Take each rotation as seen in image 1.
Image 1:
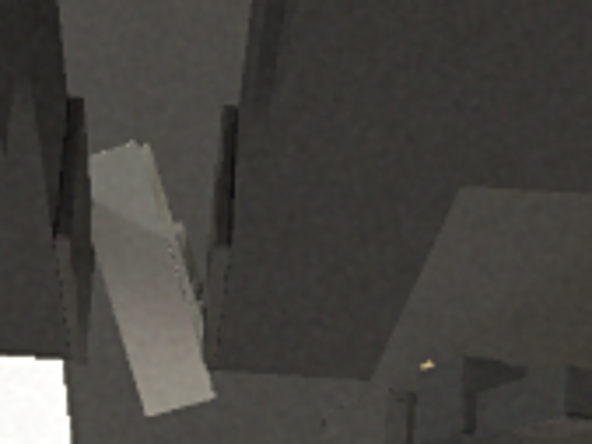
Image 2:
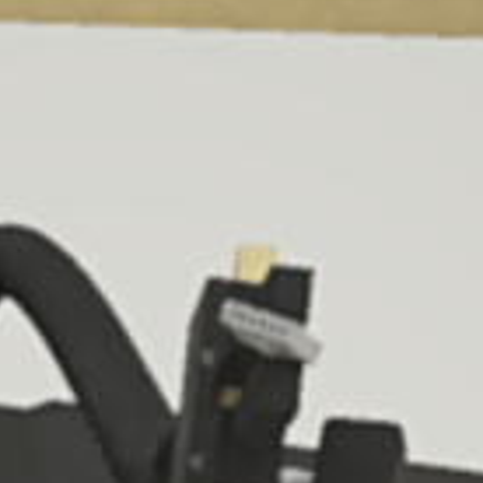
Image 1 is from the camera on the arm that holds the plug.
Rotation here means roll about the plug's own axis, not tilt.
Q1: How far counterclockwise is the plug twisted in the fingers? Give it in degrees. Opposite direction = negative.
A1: 20
